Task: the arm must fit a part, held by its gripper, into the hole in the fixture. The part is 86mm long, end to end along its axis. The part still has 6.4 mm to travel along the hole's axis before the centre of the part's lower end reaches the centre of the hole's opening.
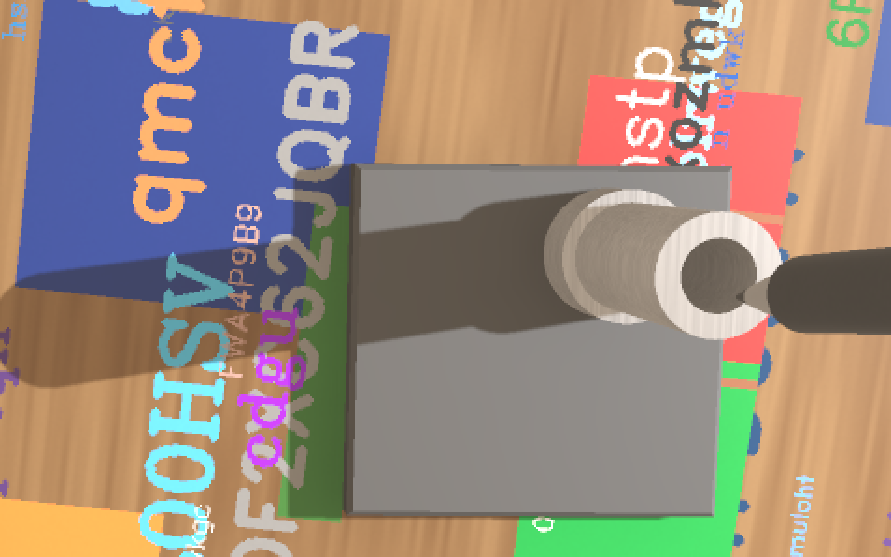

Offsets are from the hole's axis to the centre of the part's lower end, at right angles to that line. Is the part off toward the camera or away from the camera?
away from the camera
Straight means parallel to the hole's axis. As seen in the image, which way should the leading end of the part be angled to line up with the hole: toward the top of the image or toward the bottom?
top
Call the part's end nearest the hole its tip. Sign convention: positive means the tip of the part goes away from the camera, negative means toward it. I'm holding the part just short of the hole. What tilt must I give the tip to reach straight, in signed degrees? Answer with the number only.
-2
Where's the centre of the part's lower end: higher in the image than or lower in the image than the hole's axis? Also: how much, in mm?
lower, 2.1 mm
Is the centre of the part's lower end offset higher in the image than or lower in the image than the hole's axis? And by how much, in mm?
lower, 2.1 mm
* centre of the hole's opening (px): (718,275)
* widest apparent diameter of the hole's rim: 78 px
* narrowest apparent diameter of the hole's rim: 74 px
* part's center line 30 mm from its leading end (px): (848,292)
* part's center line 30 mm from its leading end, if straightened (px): (849,323)
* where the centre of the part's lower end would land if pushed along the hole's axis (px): (720,292)
